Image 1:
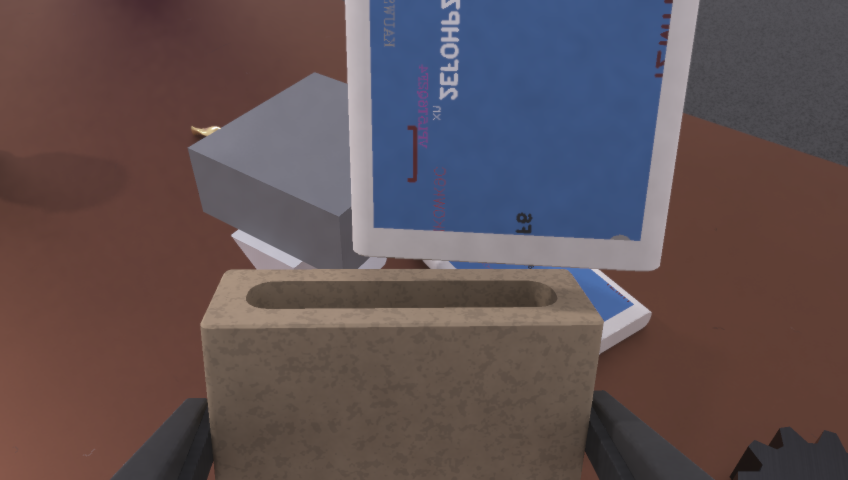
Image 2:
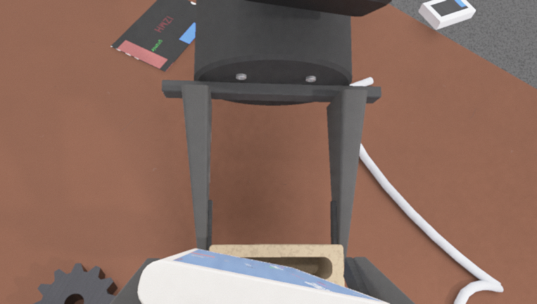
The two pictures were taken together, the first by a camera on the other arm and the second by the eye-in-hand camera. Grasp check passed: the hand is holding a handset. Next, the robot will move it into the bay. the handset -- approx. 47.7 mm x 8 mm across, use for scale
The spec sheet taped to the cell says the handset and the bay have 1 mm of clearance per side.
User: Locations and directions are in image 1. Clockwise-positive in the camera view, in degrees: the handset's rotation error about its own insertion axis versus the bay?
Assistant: 11°
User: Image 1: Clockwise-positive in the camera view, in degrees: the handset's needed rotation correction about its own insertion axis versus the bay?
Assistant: -11°
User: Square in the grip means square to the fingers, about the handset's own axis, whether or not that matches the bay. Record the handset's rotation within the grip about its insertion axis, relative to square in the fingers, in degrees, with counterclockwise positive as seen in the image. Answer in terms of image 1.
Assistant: -11°
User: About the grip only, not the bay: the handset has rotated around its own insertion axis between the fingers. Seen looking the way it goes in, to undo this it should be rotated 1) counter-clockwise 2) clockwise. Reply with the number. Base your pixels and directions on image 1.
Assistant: 1
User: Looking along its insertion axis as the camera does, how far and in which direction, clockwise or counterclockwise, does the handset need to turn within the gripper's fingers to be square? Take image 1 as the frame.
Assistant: It needs to turn 11° counterclockwise in the fingers.
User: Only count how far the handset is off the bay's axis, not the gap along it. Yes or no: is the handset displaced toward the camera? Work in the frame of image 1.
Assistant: No
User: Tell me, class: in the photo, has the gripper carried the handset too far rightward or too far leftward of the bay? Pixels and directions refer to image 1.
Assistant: It has carried it too far rightward.
